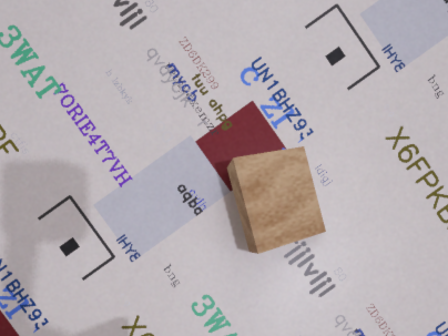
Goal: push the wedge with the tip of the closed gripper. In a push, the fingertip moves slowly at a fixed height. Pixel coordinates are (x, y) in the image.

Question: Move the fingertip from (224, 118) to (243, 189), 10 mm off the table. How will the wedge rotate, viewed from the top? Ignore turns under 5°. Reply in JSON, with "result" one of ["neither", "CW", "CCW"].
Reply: {"result": "CCW"}
